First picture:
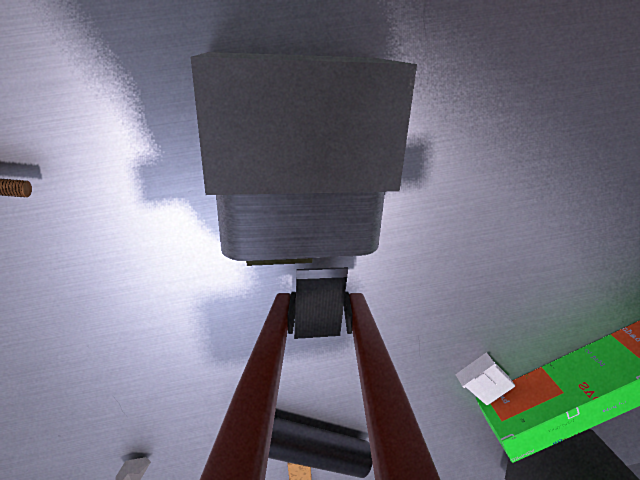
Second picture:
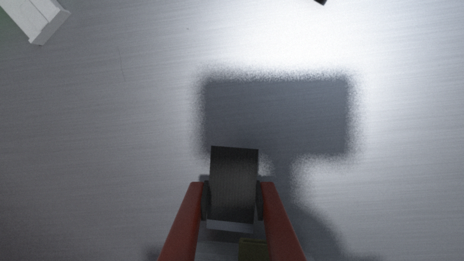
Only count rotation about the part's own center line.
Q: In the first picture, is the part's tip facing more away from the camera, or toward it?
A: toward
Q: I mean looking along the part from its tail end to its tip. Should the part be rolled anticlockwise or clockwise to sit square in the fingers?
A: anticlockwise
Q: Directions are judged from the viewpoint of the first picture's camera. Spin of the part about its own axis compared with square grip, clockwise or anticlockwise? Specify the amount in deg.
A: anticlockwise, 8.7 degrees
